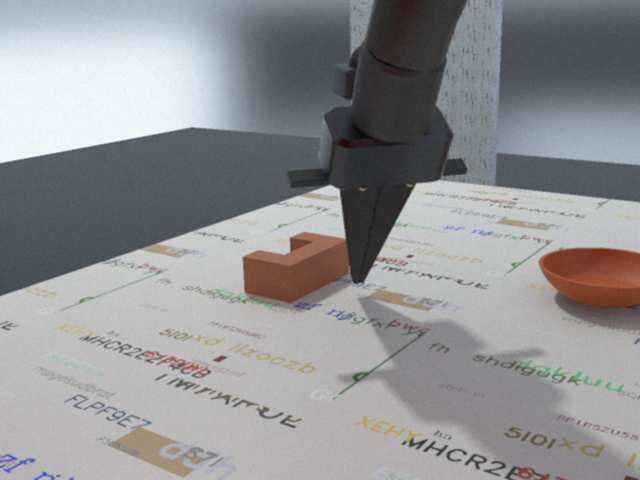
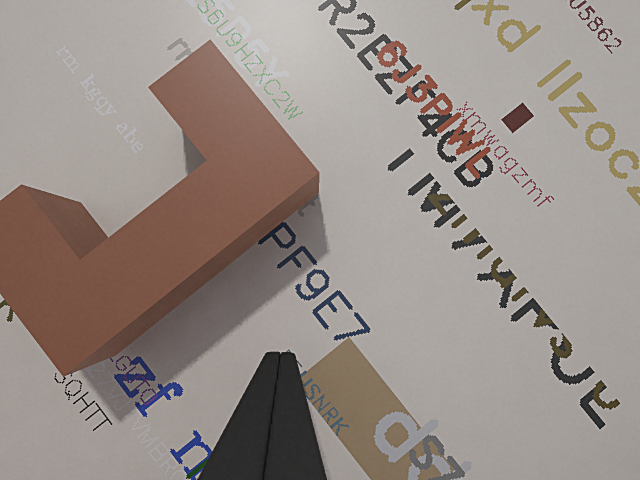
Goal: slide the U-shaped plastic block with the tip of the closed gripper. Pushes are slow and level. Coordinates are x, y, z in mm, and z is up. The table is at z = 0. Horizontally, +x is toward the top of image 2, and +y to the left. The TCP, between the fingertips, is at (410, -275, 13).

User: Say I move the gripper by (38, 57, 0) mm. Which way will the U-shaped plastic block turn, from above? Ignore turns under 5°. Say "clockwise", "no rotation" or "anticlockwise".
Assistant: clockwise

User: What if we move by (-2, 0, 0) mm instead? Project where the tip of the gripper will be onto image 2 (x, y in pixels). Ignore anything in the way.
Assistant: (281, 368)

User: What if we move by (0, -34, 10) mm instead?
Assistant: (401, 369)
